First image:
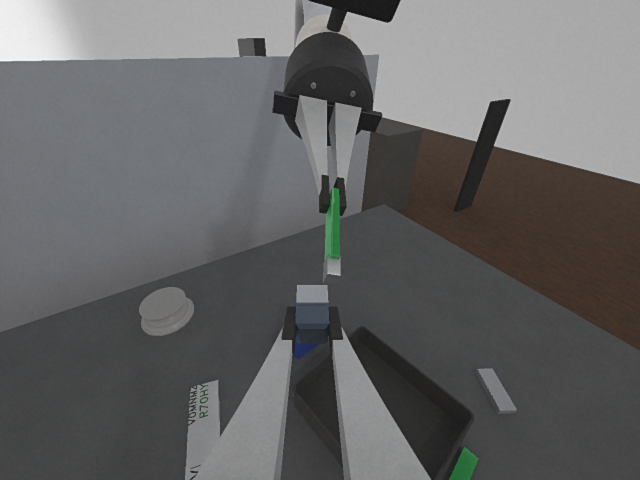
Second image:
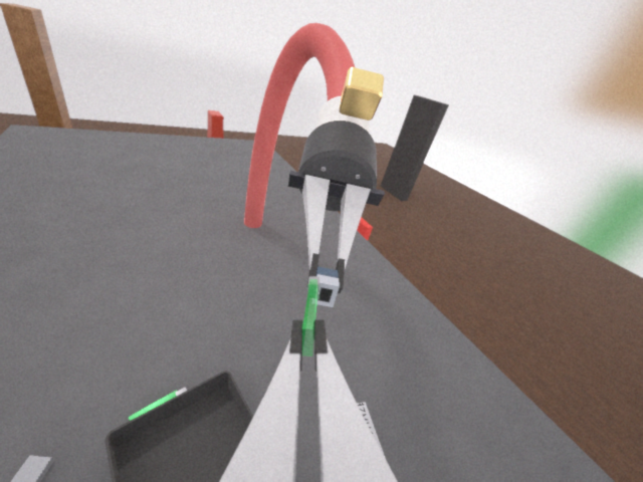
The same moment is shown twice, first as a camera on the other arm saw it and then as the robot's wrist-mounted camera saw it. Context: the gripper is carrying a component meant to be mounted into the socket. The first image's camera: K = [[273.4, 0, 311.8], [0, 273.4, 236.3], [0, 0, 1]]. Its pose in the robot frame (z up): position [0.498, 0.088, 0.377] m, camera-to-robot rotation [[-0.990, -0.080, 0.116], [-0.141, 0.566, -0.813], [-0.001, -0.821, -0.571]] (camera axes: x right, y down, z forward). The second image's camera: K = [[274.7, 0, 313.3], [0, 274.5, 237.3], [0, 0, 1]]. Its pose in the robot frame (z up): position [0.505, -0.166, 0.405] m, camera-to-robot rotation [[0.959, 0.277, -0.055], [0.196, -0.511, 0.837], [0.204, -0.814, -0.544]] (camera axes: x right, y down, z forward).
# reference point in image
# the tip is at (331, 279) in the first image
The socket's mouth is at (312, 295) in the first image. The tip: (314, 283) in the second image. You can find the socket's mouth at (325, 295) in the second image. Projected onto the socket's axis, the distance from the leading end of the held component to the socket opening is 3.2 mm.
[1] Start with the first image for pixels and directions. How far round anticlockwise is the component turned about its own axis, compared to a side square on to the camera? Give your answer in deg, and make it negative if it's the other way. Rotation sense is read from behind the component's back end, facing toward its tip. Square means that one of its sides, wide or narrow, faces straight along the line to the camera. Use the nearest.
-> +14

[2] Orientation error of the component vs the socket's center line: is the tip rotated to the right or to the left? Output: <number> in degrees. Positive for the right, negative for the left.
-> -3

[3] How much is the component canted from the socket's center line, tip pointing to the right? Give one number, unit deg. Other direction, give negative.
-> -3

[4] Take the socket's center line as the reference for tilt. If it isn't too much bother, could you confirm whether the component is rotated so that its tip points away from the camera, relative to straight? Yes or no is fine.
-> Yes

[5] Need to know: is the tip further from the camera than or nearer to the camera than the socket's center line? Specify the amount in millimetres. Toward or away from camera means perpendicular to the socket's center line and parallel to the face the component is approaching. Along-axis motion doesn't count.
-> 10.1 mm nearer

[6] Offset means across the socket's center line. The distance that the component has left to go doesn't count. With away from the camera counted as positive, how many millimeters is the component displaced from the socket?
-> -10.1 mm

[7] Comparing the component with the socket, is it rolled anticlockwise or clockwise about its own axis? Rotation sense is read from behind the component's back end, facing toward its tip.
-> Anticlockwise
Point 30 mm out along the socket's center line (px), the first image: (312, 255)
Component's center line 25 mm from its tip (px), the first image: (332, 242)
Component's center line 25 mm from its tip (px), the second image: (312, 300)
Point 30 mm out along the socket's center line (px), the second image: (325, 323)
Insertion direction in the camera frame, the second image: [0.03, -0.41, 0.91]
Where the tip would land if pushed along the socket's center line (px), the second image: (314, 280)
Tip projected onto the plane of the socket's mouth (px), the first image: (331, 284)
